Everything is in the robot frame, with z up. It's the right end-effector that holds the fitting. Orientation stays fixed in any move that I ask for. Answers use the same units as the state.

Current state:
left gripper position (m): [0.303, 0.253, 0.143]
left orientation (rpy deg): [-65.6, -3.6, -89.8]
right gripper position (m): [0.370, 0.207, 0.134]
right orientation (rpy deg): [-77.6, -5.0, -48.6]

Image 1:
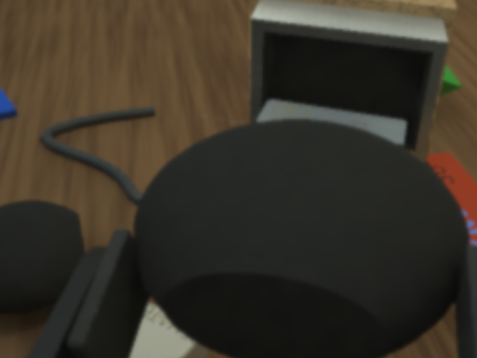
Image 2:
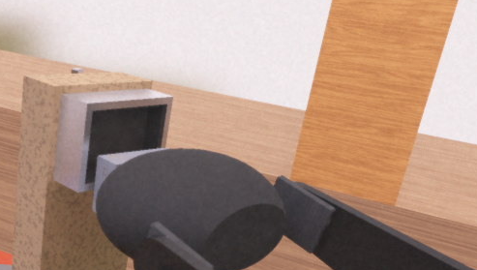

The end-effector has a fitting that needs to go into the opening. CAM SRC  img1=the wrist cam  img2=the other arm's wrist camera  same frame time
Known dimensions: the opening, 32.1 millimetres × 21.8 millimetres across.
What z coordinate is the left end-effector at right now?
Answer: 0.143 m
